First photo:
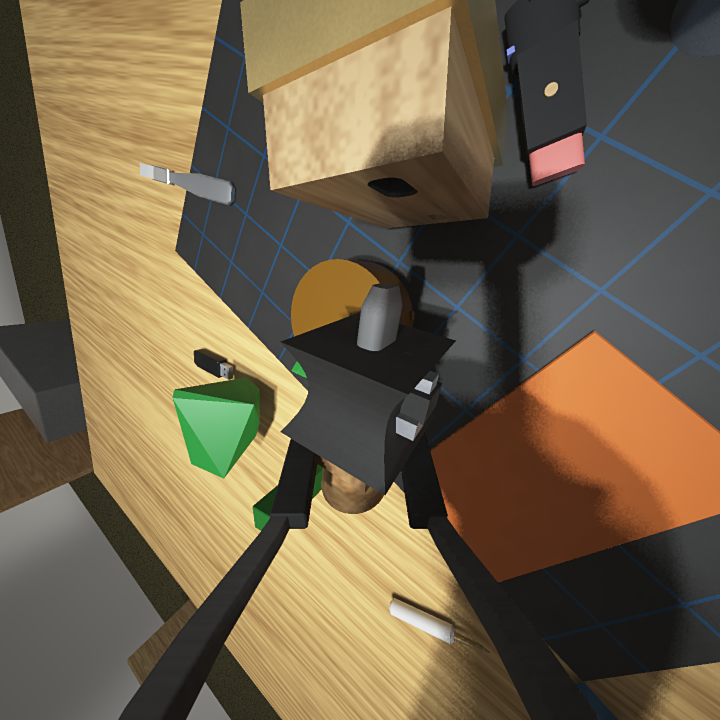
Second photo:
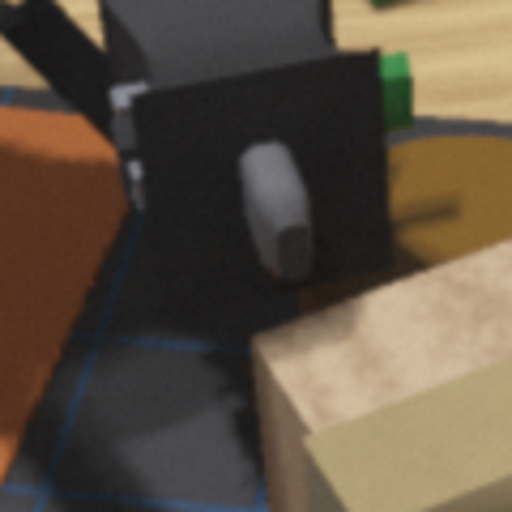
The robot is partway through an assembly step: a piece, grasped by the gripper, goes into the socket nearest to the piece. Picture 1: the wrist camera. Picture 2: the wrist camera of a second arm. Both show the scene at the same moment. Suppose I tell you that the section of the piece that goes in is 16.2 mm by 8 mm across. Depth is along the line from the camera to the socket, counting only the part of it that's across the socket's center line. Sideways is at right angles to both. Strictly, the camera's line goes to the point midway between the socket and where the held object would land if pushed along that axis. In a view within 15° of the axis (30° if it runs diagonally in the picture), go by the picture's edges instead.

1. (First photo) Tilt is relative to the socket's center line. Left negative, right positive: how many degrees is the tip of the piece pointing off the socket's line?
8.2°
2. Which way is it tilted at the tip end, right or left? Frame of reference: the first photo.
right
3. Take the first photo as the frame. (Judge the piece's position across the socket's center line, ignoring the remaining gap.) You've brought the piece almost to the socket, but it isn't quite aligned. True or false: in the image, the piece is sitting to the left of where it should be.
True
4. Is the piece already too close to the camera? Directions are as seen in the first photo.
Yes
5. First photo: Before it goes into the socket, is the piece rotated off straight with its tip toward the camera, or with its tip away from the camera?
It's rotated with its tip toward the camera.
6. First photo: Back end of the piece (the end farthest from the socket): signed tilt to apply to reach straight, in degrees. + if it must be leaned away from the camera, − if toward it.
-9.1°
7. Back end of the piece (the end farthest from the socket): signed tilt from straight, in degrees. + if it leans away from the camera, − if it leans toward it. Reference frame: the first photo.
9.1°
